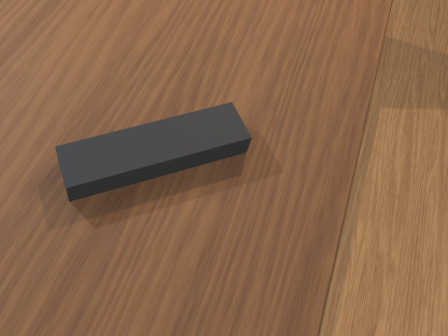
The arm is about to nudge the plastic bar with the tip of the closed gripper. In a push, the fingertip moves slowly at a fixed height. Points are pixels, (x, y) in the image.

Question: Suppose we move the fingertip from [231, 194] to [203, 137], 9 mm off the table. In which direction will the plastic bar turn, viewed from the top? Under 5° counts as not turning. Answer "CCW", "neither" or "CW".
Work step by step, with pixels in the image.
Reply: In the image, it goes mostly up.
The center of mass is at [154, 149].
The push's line passes right of the center of mass.
Pushing up, right of the center of mass, turns it counterclockwise.
Answer: CCW
